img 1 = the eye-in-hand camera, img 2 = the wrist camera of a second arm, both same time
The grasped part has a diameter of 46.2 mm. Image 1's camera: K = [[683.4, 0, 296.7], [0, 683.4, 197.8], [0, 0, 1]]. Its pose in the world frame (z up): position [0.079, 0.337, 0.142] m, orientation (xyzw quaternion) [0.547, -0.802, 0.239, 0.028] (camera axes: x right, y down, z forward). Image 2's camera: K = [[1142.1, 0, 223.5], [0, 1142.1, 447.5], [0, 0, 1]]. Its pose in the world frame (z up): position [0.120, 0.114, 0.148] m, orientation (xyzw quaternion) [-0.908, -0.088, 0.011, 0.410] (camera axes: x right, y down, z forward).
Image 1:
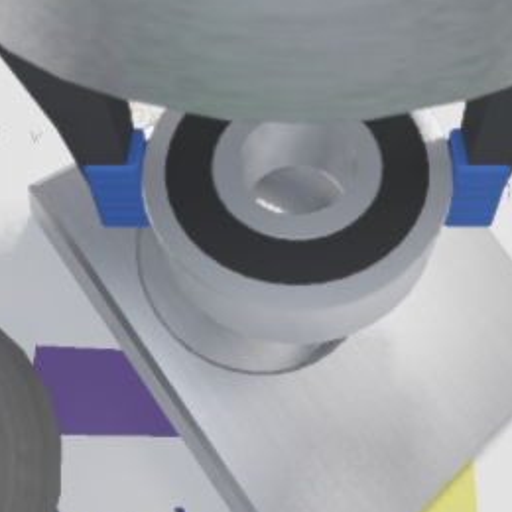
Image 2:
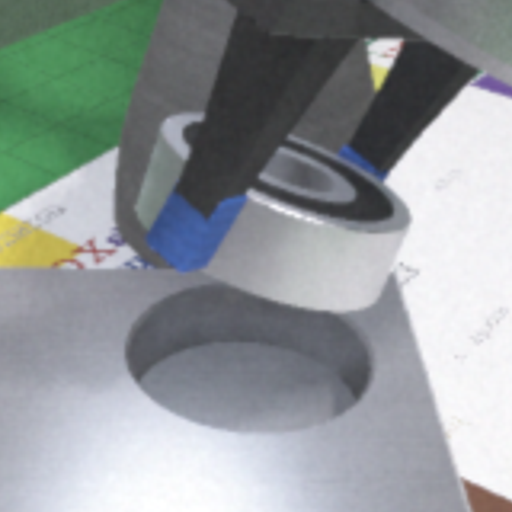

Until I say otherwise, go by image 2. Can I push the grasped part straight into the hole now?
No. Swing the grasped part's top 16° to the left and 12° nearer to the camera, pivoting on its lower end. Then guide it straight in.
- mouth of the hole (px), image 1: [260, 250]
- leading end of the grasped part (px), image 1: [297, 209]
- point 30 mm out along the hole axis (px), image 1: [309, 196]
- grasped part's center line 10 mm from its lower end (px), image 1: [297, 178]
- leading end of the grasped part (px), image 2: [259, 245]
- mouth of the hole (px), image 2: [250, 351]
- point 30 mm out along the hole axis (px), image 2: [262, 214]
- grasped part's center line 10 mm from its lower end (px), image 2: [279, 194]
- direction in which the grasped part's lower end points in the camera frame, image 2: [-0.33, 0.81, 0.48]
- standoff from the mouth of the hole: 23.6 mm
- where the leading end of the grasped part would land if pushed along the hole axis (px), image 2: [250, 351]
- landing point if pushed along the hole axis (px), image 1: [260, 249]

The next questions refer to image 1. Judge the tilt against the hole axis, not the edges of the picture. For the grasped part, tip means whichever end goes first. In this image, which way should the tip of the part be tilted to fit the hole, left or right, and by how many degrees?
Left, 18 degrees

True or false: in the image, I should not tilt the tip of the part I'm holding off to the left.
False
